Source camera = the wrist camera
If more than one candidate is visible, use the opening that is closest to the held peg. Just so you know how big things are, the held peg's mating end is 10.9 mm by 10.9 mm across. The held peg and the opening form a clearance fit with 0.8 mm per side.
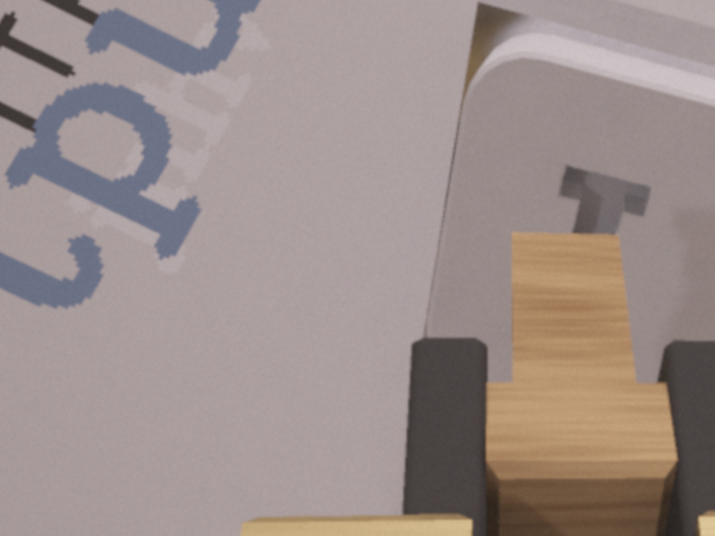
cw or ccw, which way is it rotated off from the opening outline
ccw
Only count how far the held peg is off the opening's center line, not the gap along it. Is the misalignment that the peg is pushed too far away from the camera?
No
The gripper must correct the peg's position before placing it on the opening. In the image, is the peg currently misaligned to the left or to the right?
To the left
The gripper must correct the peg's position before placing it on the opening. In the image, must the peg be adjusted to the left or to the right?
To the right
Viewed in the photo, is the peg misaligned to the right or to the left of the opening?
Left
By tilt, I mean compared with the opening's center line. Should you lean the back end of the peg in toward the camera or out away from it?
toward
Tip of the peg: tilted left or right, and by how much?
Left by 10°
